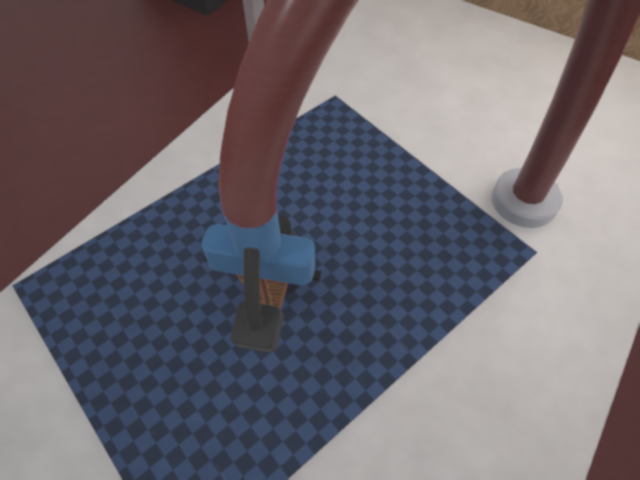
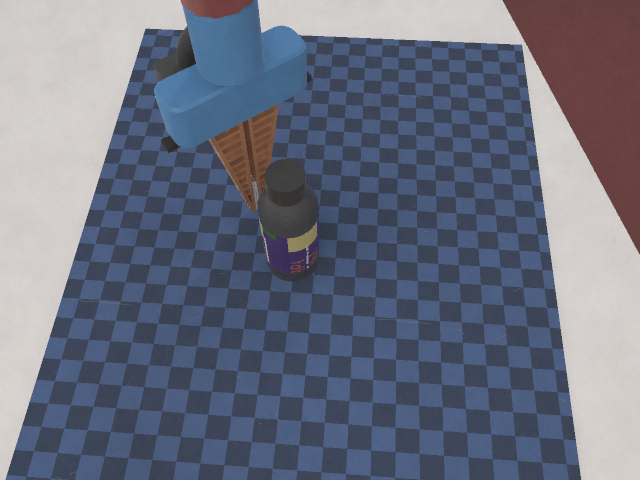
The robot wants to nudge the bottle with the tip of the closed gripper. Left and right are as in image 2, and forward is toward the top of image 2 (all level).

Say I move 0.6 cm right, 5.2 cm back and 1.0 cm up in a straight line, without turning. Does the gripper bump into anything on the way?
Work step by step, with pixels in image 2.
Path of the gripper's tip: (255, 204) to (258, 251)
Height above the table: 0.8 cm to 1.8 cm
After 3.5 cm, a finger hits the bottle at (269, 185).
Answer: Yes.
